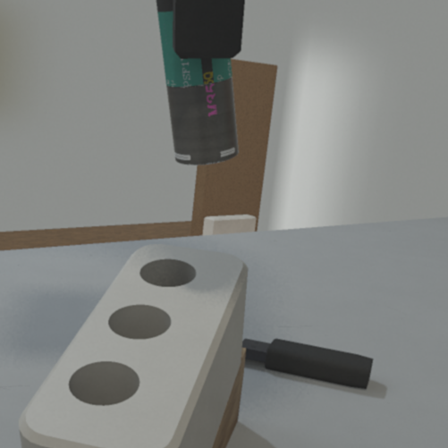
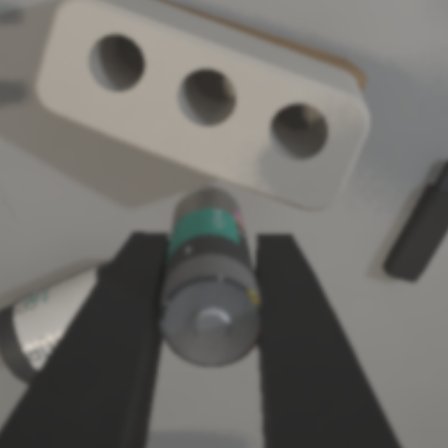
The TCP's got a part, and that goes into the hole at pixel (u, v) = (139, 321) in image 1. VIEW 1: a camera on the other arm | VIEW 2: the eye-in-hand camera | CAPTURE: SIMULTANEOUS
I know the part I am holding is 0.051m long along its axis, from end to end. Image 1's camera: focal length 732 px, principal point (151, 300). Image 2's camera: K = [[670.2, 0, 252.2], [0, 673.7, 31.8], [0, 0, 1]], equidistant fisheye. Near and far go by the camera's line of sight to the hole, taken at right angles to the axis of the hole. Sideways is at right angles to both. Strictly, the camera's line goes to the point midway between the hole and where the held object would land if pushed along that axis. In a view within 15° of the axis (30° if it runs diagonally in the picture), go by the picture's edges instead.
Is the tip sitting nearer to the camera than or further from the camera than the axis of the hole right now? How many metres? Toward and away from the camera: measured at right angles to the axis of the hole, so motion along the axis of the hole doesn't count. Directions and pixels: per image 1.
Further, 0.0065 m
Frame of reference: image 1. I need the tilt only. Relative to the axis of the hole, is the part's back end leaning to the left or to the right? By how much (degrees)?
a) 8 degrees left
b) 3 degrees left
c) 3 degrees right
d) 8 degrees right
a
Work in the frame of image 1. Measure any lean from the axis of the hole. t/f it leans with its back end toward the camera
false
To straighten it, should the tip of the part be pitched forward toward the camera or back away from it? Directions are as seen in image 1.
The tip should be pitched back away from the camera.
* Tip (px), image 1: (207, 157)
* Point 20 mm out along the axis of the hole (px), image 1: (138, 249)
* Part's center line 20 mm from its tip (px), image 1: (197, 65)
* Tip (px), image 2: (207, 218)
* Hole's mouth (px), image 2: (206, 97)
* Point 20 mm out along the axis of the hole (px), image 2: (195, 118)
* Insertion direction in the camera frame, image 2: [0.07, -0.14, 0.99]
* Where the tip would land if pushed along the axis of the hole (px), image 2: (227, 156)
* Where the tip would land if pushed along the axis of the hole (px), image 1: (200, 308)
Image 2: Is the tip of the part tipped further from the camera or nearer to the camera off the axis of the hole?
Further
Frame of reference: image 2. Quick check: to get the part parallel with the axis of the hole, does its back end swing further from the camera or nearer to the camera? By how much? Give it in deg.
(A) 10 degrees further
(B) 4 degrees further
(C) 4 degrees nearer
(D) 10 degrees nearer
A
